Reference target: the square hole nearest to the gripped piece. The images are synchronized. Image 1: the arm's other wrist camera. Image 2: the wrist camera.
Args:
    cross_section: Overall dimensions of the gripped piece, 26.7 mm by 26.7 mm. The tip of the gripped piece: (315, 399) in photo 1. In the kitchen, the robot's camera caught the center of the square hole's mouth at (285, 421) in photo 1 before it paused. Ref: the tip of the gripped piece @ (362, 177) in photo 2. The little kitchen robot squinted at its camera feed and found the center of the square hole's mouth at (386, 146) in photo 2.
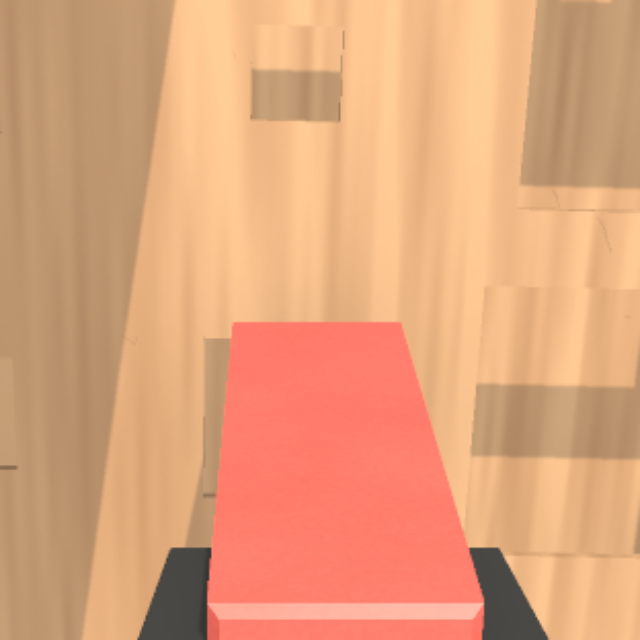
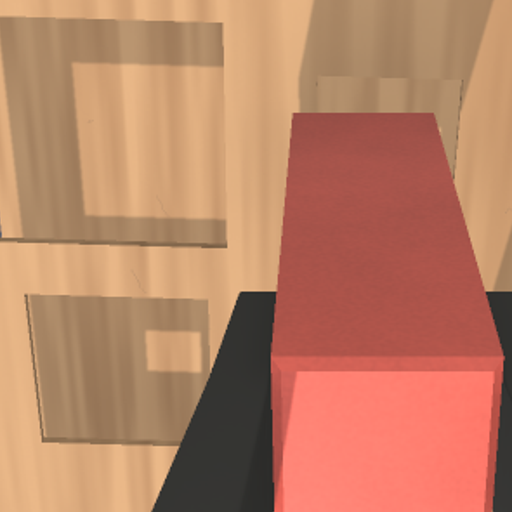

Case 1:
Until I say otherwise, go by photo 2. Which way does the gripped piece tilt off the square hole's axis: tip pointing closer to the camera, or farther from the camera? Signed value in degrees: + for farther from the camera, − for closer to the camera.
4
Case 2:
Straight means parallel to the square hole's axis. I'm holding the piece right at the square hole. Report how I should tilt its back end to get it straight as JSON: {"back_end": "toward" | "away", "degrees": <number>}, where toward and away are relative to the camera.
{"back_end": "away", "degrees": 4}
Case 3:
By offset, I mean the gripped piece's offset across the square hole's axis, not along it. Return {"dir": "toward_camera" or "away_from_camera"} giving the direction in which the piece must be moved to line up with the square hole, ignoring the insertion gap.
{"dir": "toward_camera"}
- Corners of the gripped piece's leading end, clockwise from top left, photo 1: (240, 327), (392, 327), (386, 467), (242, 467)
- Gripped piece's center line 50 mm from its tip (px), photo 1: (326, 525)
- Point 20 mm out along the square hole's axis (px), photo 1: (288, 457)
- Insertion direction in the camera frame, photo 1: [-0.01, -0.38, 0.93]
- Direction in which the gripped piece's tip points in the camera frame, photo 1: [0.00, -0.44, 0.90]
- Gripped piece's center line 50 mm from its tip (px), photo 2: (371, 287)
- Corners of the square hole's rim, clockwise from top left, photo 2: (317, 75), (463, 80), (451, 212), (314, 208)
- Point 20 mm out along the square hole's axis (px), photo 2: (390, 188)
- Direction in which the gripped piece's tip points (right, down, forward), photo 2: [0.00, -0.44, 0.90]
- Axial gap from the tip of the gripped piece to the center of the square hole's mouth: 4.1 mm
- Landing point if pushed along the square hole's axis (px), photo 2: (361, 169)
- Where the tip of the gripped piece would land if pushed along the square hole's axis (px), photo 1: (314, 392)
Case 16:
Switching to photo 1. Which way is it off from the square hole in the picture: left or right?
Right
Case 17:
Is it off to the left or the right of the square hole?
right
